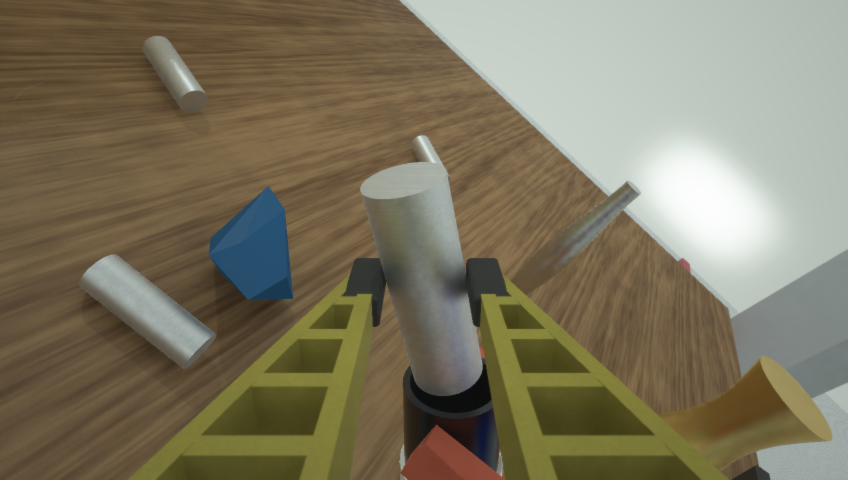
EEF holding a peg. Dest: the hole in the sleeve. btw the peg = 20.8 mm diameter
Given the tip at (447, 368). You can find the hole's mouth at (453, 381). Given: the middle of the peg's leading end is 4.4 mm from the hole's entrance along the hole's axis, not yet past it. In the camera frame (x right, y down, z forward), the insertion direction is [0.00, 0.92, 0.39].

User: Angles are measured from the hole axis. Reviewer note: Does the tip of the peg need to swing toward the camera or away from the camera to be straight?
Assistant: The tip needs to swing 7° toward the camera.
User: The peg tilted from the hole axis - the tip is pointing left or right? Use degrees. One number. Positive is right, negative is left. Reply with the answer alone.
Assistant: +11
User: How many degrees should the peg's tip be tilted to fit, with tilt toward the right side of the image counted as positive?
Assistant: -11°
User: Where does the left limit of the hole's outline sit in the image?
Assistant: (409, 379)
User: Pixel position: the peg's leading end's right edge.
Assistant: (482, 365)
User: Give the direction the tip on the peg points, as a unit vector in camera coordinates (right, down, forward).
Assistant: [0.20, 0.86, 0.48]
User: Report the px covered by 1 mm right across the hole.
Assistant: 3.3
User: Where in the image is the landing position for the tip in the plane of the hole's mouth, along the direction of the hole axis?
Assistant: (447, 380)
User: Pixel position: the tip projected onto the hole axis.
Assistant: (453, 369)
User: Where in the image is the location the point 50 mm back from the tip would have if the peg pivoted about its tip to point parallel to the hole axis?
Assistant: (451, 209)
